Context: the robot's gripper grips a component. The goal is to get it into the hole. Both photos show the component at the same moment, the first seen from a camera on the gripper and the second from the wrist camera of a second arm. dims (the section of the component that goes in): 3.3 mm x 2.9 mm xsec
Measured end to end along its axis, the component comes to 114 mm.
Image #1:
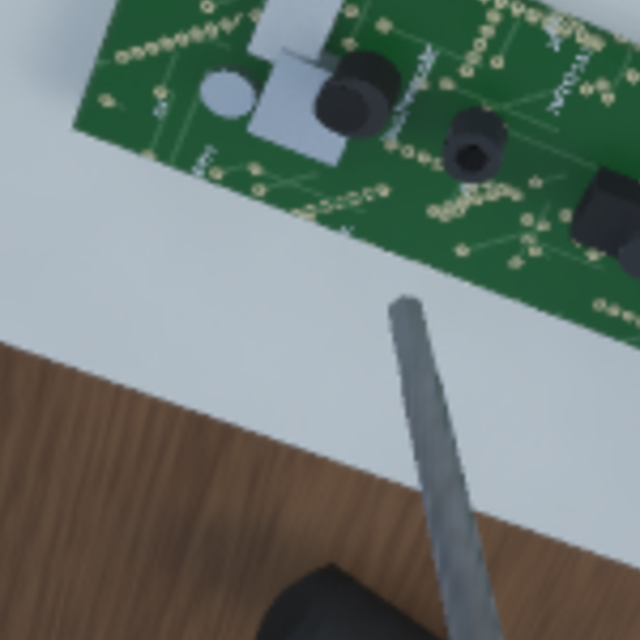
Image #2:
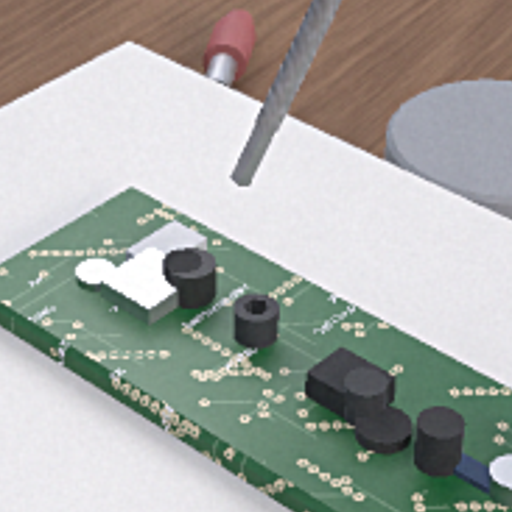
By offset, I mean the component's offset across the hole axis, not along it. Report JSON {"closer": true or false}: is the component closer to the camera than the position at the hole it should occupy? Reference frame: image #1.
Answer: {"closer": false}
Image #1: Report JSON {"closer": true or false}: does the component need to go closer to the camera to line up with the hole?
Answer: {"closer": true}
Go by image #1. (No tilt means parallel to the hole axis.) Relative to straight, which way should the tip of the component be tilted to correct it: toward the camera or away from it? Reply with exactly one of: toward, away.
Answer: toward
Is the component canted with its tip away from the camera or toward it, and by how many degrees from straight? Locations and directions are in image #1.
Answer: Tip away from the camera, 7.4°
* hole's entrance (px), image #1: (471, 159)
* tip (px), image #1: (404, 308)
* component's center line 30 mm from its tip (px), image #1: (465, 589)
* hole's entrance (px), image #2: (256, 307)
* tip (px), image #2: (240, 180)
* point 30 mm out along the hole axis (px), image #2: (260, 129)
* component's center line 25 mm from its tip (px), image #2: (309, 37)
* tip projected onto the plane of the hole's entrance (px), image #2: (238, 306)
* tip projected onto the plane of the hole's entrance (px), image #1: (448, 164)
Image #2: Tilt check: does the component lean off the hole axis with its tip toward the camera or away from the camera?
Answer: away
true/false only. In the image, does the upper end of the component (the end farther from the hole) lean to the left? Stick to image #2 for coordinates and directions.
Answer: false
